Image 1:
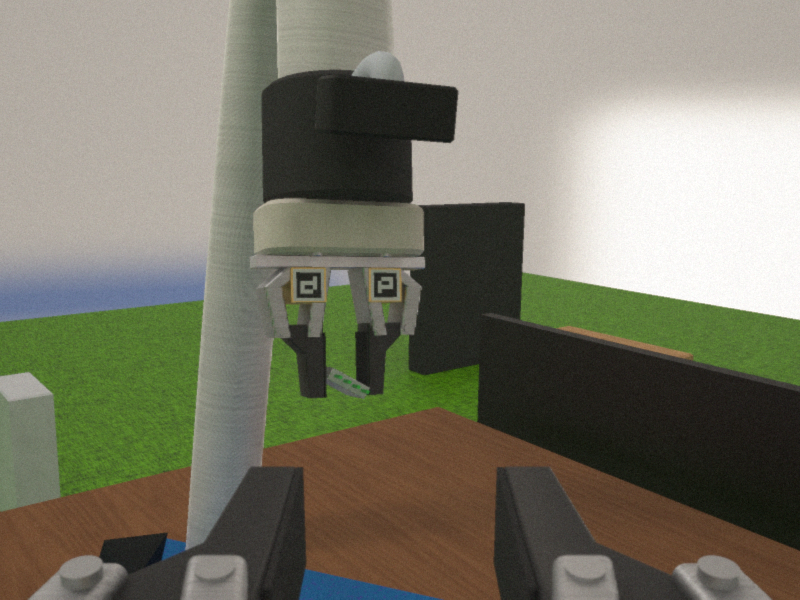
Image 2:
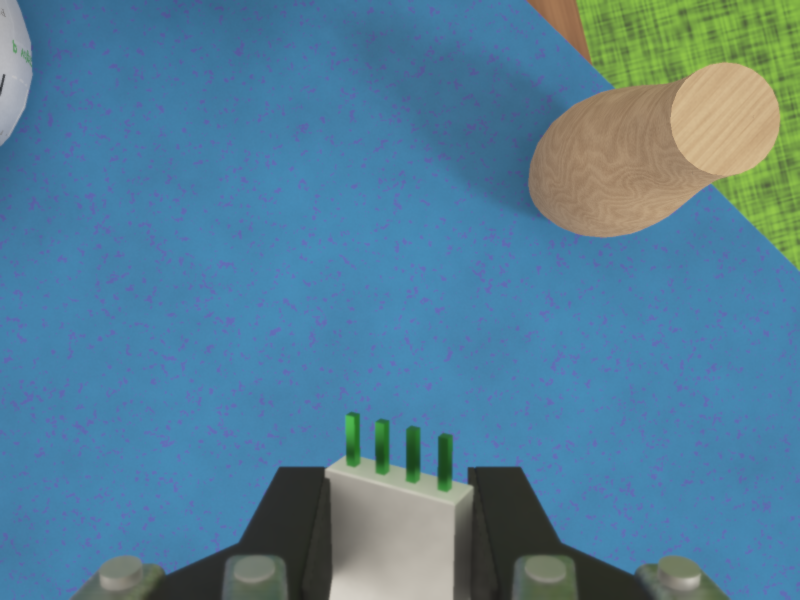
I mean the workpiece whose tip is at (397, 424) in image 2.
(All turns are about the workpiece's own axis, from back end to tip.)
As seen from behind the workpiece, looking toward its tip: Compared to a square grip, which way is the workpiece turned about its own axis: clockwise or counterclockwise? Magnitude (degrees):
29.8° counterclockwise
